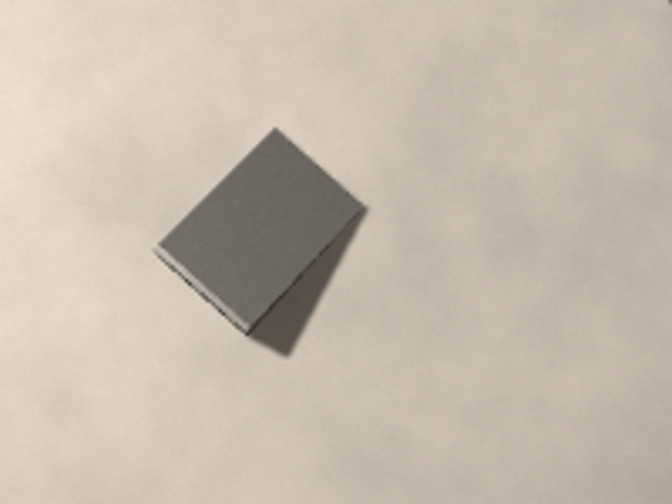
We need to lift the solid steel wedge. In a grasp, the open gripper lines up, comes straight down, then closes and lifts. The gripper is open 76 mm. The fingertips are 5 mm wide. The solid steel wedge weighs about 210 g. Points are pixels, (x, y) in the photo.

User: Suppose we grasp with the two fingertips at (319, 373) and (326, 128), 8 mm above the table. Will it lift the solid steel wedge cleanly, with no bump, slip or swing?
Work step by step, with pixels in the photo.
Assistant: Way in: clear.
The fingers overlap it by 4 mm from their tips.
They meet a corner or a slope.
That's too steep for friction to hold.
Answer: No.
